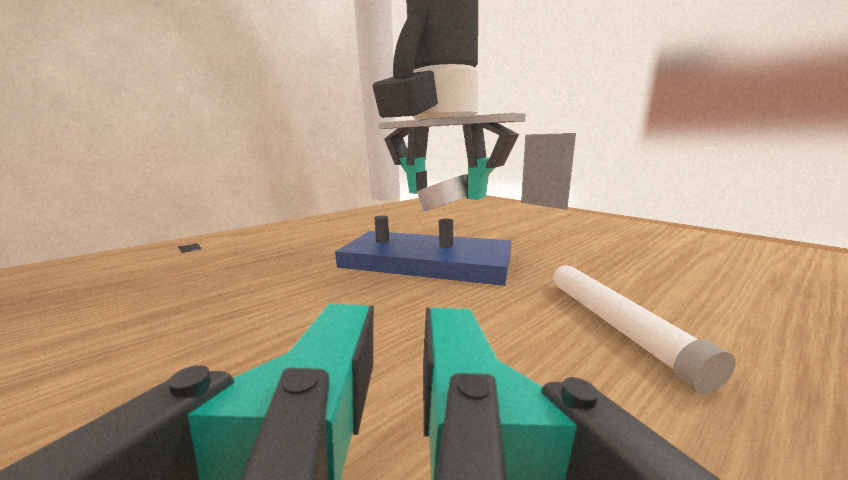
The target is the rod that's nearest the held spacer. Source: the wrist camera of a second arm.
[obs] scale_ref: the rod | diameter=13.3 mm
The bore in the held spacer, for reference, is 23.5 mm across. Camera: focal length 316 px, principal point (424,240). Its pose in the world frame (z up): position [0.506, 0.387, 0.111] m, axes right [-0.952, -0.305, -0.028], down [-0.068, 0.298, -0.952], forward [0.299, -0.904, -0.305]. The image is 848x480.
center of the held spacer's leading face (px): (449,202)
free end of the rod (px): (446,220)
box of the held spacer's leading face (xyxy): [423, 193, 475, 211]
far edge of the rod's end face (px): (446,218)
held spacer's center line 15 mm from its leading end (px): (444,186)
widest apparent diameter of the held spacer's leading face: 56 px
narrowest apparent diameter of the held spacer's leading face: 1 px
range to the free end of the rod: 28.8 cm
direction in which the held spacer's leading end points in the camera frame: [0.33, 0.94, 0.09]
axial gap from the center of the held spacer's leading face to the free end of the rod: 15.2 mm
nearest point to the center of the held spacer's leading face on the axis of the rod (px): (445,203)
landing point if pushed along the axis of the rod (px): (449,219)
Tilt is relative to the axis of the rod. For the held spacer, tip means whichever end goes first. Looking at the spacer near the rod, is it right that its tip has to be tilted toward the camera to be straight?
No
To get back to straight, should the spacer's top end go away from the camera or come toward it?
Toward
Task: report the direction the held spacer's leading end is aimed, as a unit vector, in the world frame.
[-0.35, 0.10, -0.93]
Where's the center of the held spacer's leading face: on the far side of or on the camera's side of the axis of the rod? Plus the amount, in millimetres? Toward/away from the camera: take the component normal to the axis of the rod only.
Hard to tell from this view: probably between 5.0 mm to the camera's side and 11.0 mm to the far side. A closer look or another angle would help.
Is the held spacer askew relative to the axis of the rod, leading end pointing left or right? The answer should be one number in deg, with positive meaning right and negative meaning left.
+18.4
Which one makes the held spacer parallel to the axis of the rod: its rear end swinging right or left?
right
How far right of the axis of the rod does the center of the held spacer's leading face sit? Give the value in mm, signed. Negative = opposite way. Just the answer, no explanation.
+3.2
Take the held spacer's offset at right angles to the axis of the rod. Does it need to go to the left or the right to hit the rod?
left
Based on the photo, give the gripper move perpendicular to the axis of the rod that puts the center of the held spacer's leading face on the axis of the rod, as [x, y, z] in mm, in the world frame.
[2.1, 4.7, 0.0]
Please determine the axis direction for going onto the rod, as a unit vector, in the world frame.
[0.00, 0.00, -1.00]
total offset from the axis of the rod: 5.2 mm
